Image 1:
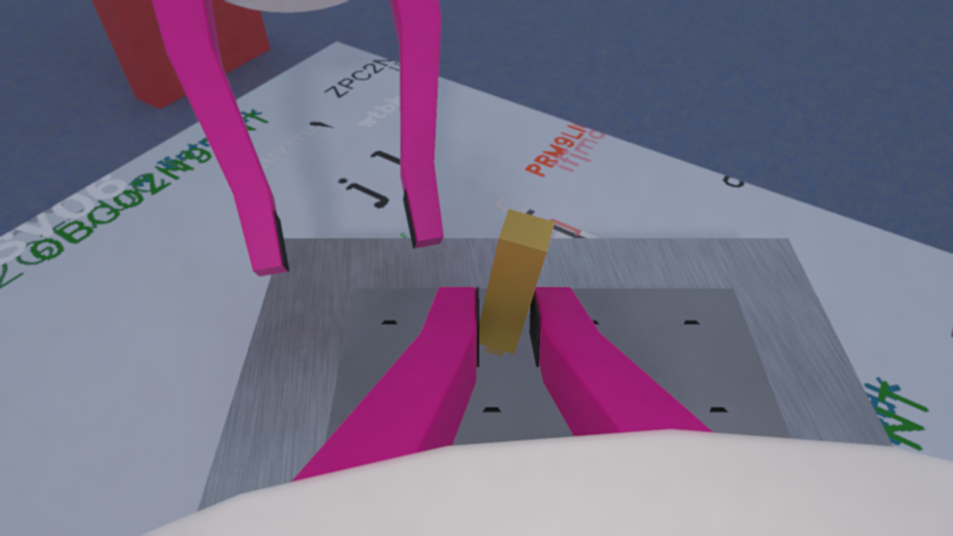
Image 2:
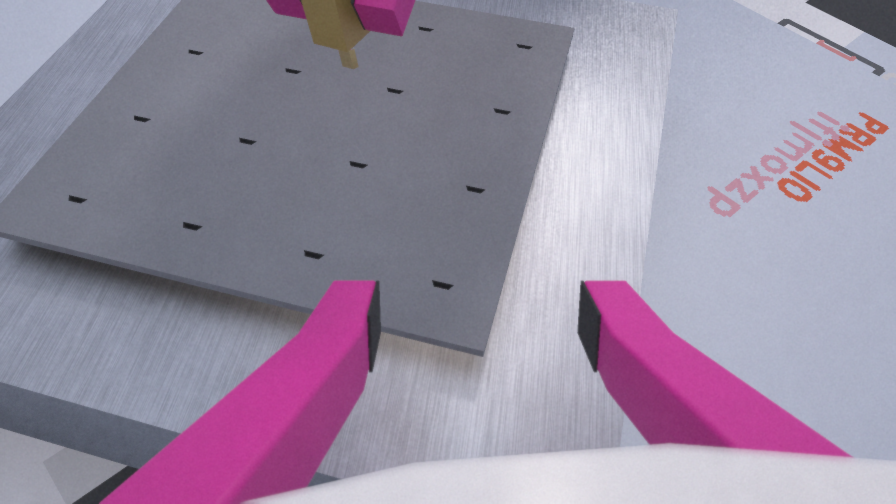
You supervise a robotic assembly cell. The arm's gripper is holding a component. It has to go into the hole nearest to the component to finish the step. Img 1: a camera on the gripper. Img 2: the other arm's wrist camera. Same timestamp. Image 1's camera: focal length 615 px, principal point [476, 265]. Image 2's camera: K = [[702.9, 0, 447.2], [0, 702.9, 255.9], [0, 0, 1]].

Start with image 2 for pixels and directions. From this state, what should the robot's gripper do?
Swing the component's rear end 6° right and 4° to the near side, pivoting on its bottom. Roll it 15° counterclockwise, as seen from its rear end. Move the component 0.9 mm left and 1.8 mm to the near side. Then guide it straight in.
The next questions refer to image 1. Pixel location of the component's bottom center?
[493, 352]
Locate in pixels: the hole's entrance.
[491, 409]
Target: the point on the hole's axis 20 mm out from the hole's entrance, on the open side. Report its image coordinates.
[493, 369]
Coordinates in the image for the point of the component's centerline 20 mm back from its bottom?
[507, 301]
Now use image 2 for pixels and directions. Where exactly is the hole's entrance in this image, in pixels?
[357, 165]
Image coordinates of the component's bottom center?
[349, 66]
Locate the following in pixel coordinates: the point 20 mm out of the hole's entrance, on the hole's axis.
[350, 106]
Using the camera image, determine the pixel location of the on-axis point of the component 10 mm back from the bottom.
[339, 28]
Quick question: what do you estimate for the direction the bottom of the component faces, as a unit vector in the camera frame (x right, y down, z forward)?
[0.11, 0.65, 0.75]
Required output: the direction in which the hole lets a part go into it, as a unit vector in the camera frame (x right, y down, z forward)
[-0.01, 0.61, 0.79]
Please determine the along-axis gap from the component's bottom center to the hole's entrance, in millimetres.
30.2
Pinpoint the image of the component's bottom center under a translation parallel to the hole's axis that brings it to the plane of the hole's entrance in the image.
[360, 159]
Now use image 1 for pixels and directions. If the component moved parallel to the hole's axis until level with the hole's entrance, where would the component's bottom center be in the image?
[491, 415]
